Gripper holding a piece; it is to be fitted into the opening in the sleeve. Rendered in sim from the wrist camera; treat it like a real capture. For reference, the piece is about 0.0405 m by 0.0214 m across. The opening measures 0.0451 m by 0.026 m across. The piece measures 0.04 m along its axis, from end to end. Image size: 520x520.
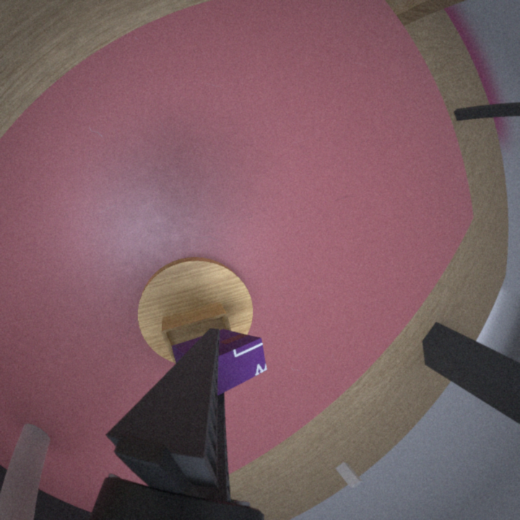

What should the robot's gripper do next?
Tilt the piece's back end 24° to the left and 15° further from the camera, pivoting on its leading end. Twist it 9° anticlockwise, as seen from its back end. Move the piece 3 mm further from the camera. Then slide it straight in.
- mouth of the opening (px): (199, 339)
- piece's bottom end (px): (201, 351)
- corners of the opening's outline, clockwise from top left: (165, 333), (223, 317), (231, 344), (177, 360)
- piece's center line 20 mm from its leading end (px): (217, 358)
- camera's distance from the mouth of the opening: 18.3 cm
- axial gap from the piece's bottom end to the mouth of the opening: 20 mm
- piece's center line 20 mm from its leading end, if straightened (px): (206, 369)
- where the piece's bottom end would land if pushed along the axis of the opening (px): (198, 336)
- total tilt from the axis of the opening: 28°
